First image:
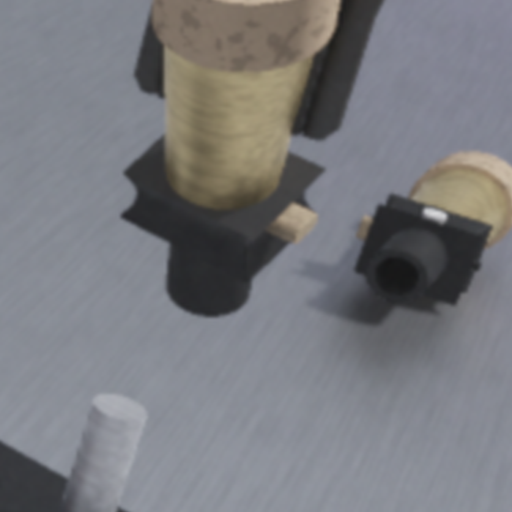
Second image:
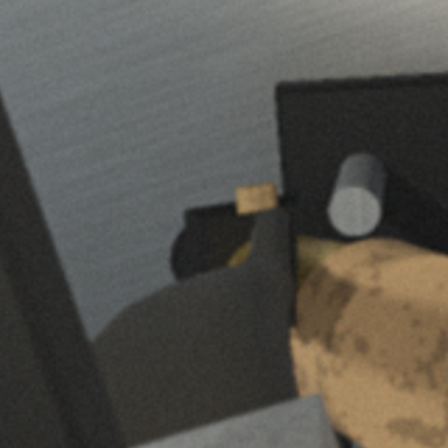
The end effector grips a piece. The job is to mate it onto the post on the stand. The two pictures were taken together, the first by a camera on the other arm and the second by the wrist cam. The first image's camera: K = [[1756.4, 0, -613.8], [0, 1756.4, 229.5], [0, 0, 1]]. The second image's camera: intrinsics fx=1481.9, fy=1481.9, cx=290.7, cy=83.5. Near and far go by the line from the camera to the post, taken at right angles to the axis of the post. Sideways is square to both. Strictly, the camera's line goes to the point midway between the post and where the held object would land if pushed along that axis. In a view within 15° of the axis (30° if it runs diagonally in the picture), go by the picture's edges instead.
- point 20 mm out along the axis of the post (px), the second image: (345, 248)
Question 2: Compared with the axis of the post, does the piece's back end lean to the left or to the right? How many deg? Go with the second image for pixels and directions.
right, 23.8 degrees
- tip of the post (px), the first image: (119, 407)
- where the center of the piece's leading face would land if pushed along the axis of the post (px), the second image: (222, 229)
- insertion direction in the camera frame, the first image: [-0.09, 0.90, 0.42]
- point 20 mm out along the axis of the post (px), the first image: (156, 290)
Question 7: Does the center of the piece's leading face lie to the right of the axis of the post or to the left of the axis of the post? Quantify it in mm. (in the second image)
left, 18.3 mm
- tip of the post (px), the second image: (354, 211)
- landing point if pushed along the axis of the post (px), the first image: (181, 368)
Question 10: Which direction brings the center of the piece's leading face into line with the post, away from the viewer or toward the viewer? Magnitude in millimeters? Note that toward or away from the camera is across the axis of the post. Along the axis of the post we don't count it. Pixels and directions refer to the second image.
toward, 10.6 mm
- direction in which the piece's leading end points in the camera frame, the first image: [0.25, 0.66, 0.71]
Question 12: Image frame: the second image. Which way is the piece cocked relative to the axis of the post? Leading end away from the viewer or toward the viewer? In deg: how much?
away, 17.7 degrees
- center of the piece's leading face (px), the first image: (207, 288)
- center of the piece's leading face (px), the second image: (208, 256)
